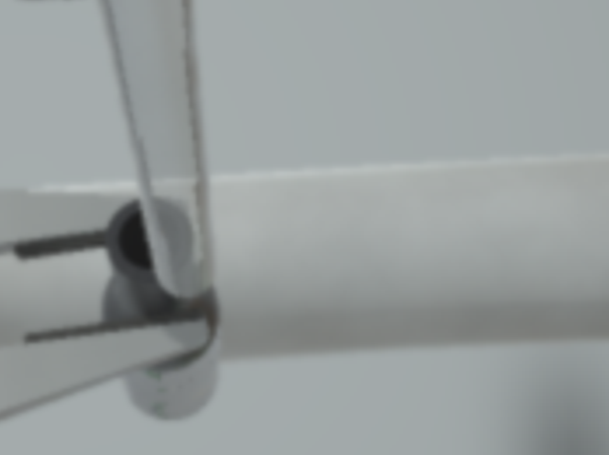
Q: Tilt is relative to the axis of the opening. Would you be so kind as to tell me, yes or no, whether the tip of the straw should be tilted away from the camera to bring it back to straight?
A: Yes

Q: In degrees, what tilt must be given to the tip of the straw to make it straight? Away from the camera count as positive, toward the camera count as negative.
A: +3°

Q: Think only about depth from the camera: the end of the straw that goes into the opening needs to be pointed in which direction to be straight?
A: Away from the camera

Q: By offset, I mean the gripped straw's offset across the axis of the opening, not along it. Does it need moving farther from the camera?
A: Yes.

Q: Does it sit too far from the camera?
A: No.

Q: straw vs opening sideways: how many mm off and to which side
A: 5.7 mm, right

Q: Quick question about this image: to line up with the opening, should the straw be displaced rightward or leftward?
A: It should be displaced leftward.

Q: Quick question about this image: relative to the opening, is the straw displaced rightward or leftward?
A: It's displaced rightward.
